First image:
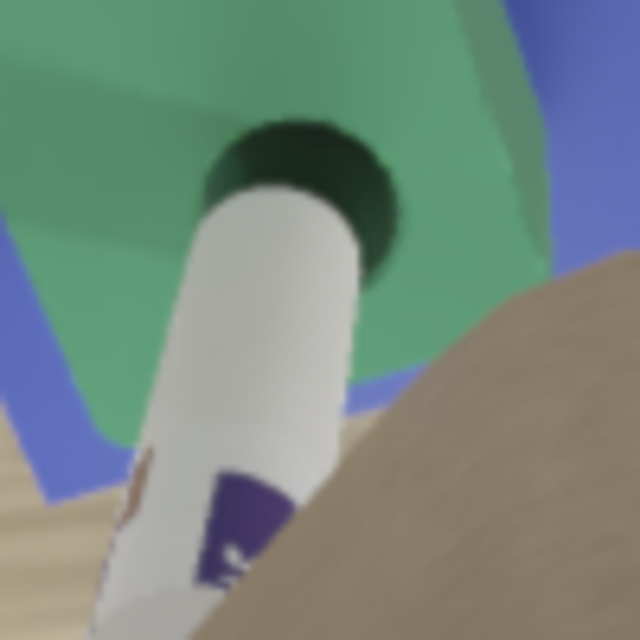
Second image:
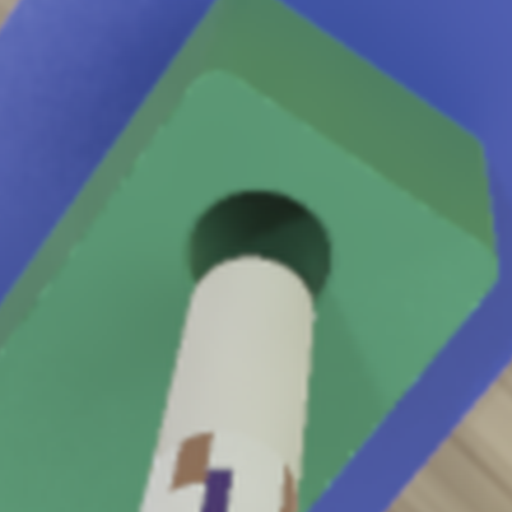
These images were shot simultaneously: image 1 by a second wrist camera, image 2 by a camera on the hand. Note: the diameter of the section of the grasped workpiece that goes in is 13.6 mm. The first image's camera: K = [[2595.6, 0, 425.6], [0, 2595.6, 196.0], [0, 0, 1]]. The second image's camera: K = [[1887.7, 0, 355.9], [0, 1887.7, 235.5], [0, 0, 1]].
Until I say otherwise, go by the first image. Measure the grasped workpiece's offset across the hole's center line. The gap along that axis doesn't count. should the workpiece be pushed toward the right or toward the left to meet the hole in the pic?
toward the right

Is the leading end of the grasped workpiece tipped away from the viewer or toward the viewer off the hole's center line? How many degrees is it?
0°
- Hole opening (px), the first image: (299, 214)
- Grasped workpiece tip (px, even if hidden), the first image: (276, 261)
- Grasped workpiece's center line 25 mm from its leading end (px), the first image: (247, 405)
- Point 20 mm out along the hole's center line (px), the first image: (280, 316)
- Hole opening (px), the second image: (259, 259)
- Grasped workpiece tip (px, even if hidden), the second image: (252, 311)
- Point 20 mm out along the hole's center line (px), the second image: (246, 334)
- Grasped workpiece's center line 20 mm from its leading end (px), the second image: (239, 394)
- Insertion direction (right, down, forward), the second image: [0.02, -0.38, 0.92]
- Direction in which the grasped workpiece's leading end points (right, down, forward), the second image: [0.02, -0.38, 0.92]
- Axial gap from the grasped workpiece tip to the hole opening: 11.4 mm
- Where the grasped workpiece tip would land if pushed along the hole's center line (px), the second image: (259, 269)
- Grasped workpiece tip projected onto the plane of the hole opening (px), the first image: (286, 206)
